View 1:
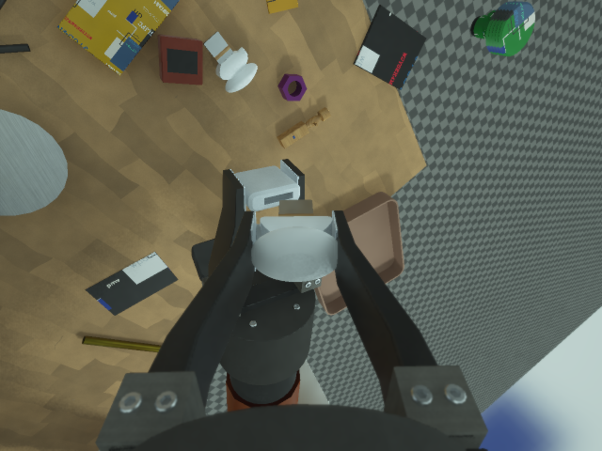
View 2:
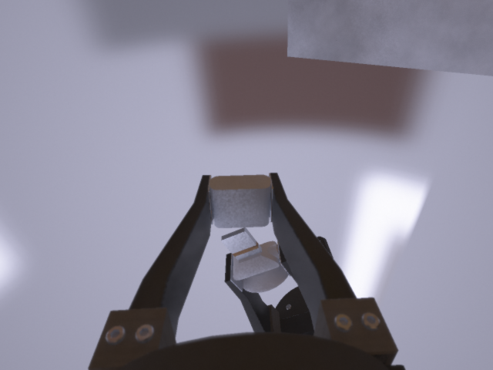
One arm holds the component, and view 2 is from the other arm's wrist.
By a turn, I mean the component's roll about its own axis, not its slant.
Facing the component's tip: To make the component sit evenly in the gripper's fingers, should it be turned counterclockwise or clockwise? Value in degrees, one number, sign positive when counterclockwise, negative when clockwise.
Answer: 0
